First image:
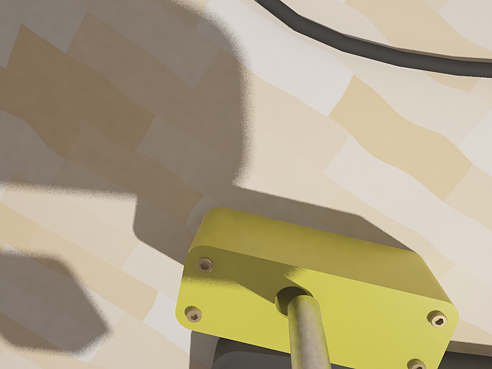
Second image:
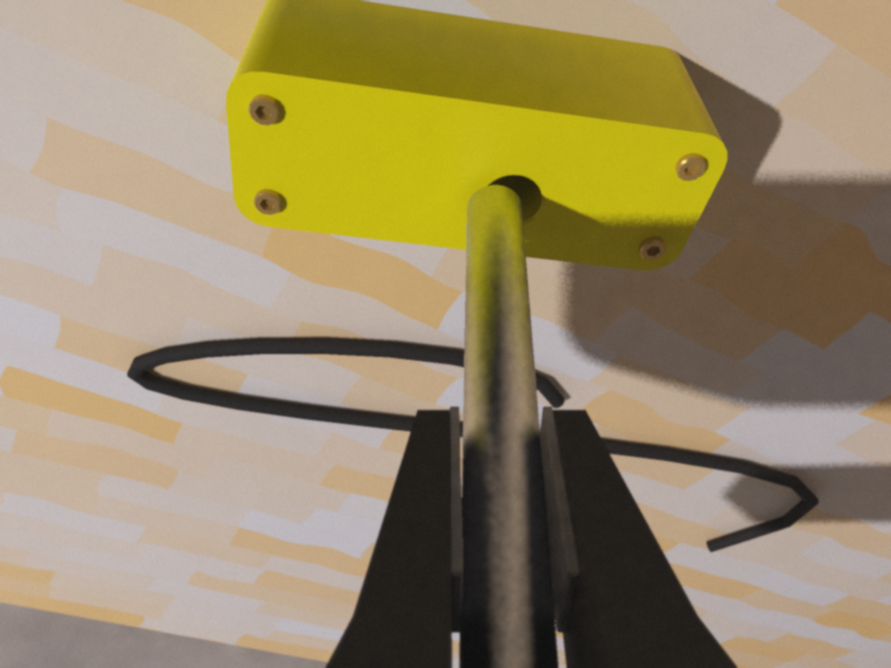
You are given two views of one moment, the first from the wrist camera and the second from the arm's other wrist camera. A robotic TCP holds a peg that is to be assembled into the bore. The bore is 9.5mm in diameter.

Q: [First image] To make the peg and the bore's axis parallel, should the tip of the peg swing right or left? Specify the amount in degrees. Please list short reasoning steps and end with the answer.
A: Tip at (303, 308)
20 mm back along its center line: (310, 364)
If it were straight, that would be at (308, 361)
The difference has a component of 2.4 px right
At about 4.53 px/mm, that's 2.4 / 4.53 = 0.5 mm
Its back end leans asin(0.5 / 20) = 1° that way, so its tip points left
=> Right, 1°
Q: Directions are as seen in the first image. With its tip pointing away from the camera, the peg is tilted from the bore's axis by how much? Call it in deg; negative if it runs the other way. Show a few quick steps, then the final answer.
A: Tip at (303, 308)
20 mm back along its center line: (310, 364)
If it were straight, that would be at (308, 361)
The difference has a component of 3.1 px away from the camera
At about 3.72 px/mm, that's 3.1 / 3.72 = 0.8 mm
Its back end leans asin(0.8 / 20) = 2° that way, so its tip points towards the camera
=> -2
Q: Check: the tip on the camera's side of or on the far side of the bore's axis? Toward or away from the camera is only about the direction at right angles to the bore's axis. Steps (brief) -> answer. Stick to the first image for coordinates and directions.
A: The first image: tip at (303, 308), bore at (292, 302)
The second image: tip at (494, 208), bore at (512, 201)
Let g be the gap along the axis, d the offset away from the first image's camera, and s the offset to the right in the first image
s ≈ 2.9 mm
In the first image it looks 1.7 mm out along the axis: 0.55 g + 0.84 d - 0.02 s = 1.7
In the second image it looks 0.7 mm out along the axis: 0.59 g - 0.8 d = 0.7
Solving: g = 2.1 mm, d = 0.7 mm
=> Far side
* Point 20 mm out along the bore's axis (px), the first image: (294, 352)
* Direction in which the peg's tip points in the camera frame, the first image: [0.04, -0.34, 0.94]
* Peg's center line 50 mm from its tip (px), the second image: (502, 478)
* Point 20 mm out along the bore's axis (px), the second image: (522, 287)
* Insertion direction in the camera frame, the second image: [0.00, -0.73, 0.69]
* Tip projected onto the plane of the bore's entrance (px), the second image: (493, 200)
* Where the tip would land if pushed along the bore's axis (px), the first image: (303, 304)
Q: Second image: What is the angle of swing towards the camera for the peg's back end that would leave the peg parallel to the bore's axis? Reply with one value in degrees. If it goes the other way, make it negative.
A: -2
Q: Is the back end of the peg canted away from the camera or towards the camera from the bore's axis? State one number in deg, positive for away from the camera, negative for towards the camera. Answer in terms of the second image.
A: -2
